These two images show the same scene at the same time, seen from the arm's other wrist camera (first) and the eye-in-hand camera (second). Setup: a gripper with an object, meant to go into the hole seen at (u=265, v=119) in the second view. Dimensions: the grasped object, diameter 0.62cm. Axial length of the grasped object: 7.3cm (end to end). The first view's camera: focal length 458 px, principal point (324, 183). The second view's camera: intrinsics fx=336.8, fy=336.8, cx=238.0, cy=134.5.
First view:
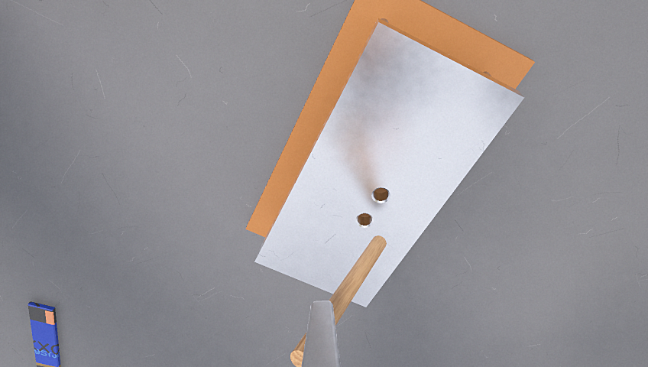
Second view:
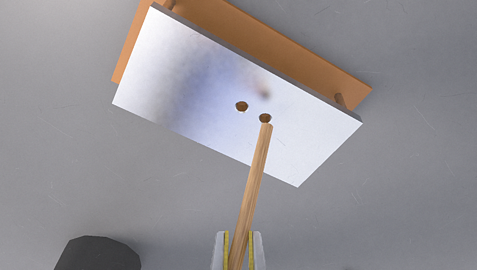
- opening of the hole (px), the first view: (364, 220)
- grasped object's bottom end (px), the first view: (379, 242)
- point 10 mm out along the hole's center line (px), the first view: (364, 234)
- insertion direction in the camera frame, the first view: [0.09, -0.52, 0.85]
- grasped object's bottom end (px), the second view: (267, 126)
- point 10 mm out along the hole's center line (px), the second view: (265, 130)
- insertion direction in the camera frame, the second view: [0.05, -0.62, 0.78]
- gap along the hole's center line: 14.8 mm
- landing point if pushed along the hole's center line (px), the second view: (266, 109)
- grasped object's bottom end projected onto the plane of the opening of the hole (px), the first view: (378, 221)

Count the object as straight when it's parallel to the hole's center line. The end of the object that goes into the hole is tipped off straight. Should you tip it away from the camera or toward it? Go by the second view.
away

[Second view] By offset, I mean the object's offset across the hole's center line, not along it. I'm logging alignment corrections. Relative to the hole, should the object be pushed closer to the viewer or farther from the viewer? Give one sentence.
It should be pushed farther from the viewer.

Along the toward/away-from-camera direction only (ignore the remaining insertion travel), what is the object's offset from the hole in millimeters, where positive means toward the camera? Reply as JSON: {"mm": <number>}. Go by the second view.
{"mm": 6.0}

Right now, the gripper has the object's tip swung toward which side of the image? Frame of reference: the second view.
Right
